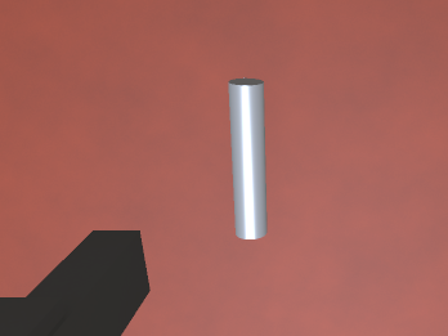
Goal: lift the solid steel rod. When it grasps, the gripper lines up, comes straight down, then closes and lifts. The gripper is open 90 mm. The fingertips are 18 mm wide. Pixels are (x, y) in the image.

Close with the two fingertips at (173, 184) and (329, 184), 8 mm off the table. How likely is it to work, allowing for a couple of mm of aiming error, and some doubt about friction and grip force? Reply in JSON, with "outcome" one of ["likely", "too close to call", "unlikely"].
{"outcome": "likely"}
